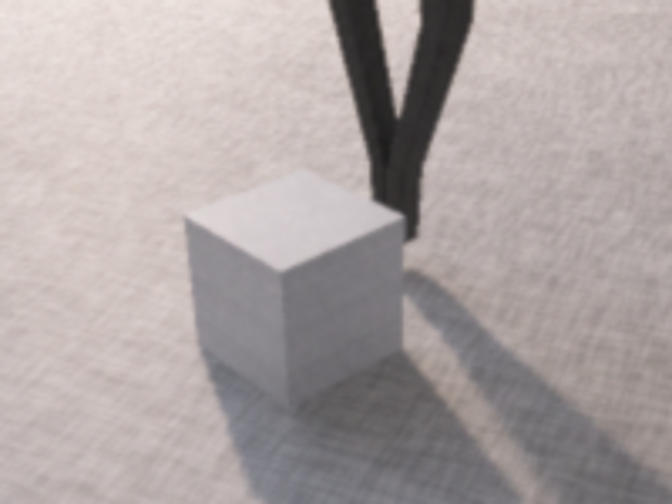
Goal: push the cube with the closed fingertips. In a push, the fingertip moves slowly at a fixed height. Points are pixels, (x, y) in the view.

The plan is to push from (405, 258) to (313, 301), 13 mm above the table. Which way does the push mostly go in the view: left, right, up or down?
left

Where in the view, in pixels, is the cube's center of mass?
(296, 283)

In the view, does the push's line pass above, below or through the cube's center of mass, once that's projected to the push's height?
Through it

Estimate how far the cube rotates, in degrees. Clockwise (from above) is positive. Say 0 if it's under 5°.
0
